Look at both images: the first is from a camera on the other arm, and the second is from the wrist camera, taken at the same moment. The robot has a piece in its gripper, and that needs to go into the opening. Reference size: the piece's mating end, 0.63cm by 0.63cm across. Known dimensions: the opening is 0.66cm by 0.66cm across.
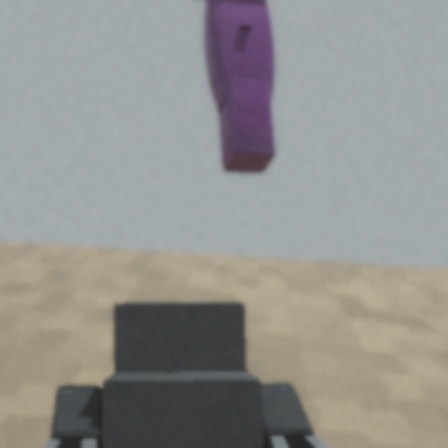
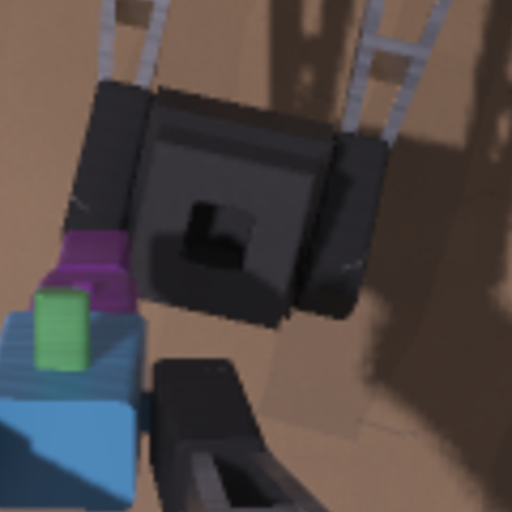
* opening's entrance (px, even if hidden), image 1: (175, 321)
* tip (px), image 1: (249, 163)
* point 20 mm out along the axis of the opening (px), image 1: (172, 182)
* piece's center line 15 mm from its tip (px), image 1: (240, 67)
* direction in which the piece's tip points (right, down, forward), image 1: [0.06, 0.96, -0.26]
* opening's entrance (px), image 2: (217, 237)
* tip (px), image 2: (97, 262)
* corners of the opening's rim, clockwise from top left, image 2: (193, 200), (255, 213), (241, 274), (179, 260)
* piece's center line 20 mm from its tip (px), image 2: (82, 329)
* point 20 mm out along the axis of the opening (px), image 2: (208, 286)
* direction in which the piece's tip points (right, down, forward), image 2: [0.09, -0.37, 0.92]
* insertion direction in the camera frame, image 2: [0.12, -0.33, 0.93]
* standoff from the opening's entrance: 22.5 mm
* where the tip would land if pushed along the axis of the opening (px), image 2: (117, 209)
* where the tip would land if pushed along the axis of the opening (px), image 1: (255, 318)
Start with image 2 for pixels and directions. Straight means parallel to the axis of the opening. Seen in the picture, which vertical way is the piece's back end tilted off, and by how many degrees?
Down, 2°
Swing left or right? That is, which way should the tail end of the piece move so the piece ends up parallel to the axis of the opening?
left
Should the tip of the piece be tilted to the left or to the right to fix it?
The tip should be tilted to the right.
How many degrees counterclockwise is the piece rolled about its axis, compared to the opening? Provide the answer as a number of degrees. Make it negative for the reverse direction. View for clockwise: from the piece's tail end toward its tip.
12
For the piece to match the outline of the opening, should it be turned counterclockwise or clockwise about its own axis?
clockwise
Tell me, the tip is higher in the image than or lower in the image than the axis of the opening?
higher
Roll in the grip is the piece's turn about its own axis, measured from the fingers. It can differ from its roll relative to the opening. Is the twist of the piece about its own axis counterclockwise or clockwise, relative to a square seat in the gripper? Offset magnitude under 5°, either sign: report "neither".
neither
